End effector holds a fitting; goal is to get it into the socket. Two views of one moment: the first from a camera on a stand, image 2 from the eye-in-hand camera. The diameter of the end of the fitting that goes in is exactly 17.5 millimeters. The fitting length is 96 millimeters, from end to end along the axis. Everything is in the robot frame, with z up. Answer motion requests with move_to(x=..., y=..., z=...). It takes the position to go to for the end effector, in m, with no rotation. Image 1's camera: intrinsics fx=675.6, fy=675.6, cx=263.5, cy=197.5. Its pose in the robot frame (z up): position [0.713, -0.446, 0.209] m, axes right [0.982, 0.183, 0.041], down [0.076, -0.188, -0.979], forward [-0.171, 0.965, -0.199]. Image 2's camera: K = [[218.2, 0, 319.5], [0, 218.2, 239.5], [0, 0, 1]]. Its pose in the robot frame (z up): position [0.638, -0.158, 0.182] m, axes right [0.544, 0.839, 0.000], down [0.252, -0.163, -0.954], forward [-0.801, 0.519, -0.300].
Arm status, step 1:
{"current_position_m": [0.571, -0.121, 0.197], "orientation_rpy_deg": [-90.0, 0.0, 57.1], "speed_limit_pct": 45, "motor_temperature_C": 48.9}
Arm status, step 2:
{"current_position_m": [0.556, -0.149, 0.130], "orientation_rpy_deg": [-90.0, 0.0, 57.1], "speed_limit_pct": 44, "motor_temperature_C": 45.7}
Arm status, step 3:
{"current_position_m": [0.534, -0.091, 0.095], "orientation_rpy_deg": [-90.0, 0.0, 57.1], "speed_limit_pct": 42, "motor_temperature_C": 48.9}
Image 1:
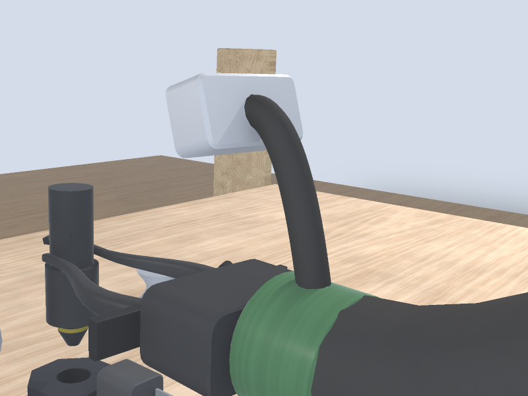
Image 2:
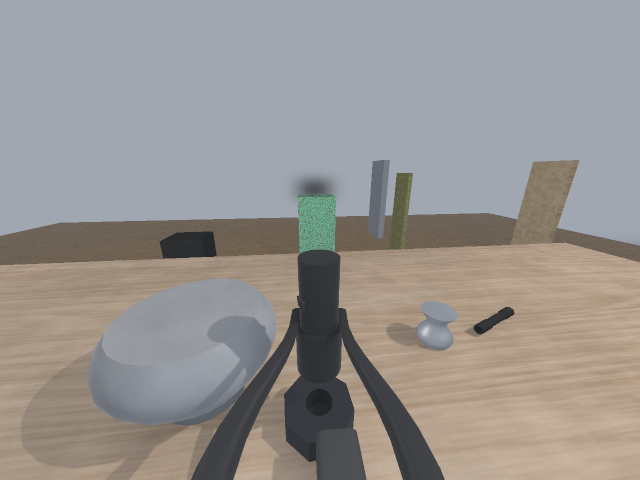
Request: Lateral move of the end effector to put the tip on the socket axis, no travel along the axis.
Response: move_to(x=0.534, y=-0.091, z=0.095)
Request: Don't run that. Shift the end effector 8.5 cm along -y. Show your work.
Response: Now at [0.534, -0.091, 0.095]
Move by [0.000, -0.085, 0.000]
x: 0.534 + 0.000 = 0.534
y: -0.091 - 0.085 = -0.176
z: 0.095 + 0.000 = 0.095
Answer: move_to(x=0.534, y=-0.176, z=0.095)
